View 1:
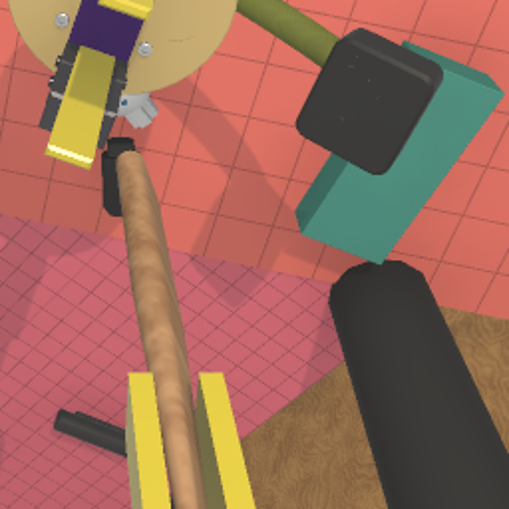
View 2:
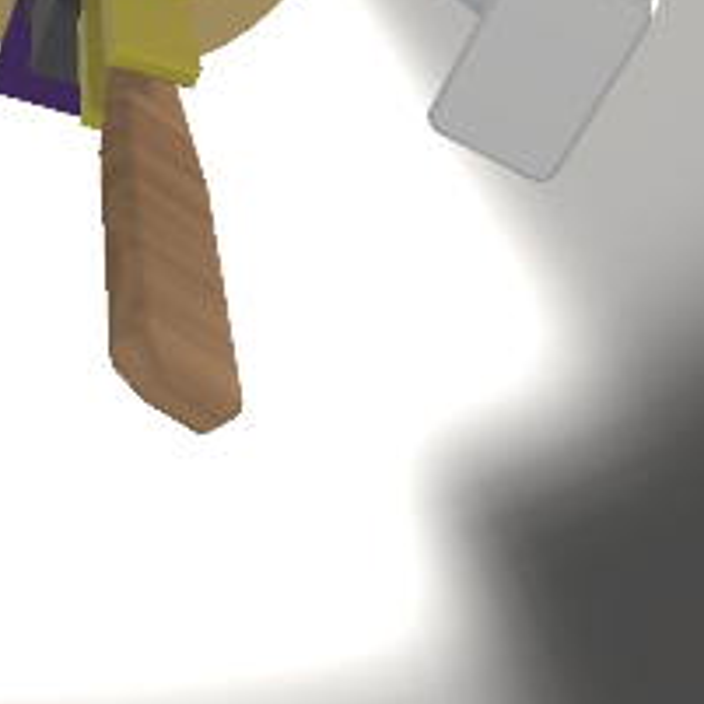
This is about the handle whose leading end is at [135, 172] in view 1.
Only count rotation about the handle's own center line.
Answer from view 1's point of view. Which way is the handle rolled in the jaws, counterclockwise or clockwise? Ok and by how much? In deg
Counterclockwise, 19°

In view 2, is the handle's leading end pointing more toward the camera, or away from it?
Toward
